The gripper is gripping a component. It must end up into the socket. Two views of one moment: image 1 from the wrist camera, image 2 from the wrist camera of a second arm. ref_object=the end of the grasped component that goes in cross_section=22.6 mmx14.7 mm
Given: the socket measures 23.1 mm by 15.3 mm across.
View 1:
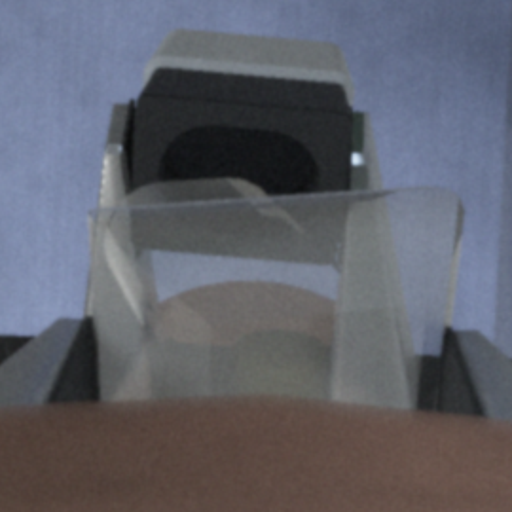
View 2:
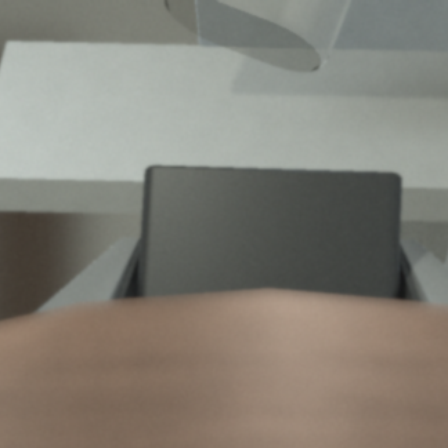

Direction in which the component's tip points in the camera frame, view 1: [-0.28, -0.45, 0.85]
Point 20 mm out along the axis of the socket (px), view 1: (232, 223)
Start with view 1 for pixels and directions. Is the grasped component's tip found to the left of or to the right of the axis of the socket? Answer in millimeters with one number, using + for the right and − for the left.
-5
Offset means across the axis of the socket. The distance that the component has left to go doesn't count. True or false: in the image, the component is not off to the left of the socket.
False
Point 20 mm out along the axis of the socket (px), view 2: (283, 39)
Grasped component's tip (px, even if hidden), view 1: (191, 235)
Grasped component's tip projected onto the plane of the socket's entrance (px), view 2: (235, 185)
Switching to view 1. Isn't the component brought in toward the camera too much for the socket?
No
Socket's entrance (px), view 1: (238, 182)
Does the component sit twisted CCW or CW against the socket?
It sits twisted 4° CCW.
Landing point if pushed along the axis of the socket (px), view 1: (201, 194)
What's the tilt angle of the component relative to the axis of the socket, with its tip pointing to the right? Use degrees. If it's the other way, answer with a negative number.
-18
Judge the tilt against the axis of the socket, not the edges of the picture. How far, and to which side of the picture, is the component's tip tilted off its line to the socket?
18° to the left
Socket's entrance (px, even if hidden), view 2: (276, 190)
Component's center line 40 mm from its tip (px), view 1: (294, 366)
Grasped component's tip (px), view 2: (242, 34)
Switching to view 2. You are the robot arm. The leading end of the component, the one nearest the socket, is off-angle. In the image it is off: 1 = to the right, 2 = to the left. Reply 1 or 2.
2
